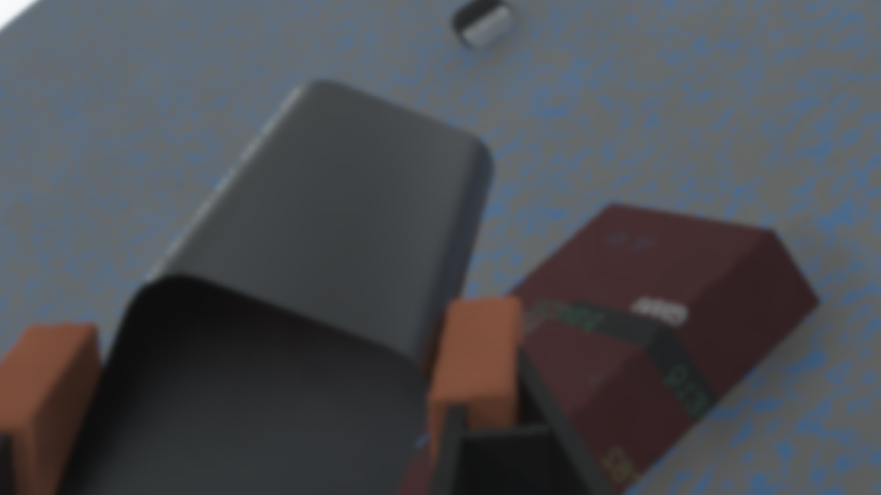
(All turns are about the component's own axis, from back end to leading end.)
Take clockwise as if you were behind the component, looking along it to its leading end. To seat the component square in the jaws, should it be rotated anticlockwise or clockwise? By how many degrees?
anticlockwise, 25°
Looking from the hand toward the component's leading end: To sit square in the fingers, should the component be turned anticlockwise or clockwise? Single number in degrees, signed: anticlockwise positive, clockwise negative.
25
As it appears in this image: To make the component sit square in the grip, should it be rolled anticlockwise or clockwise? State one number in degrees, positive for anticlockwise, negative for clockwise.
25
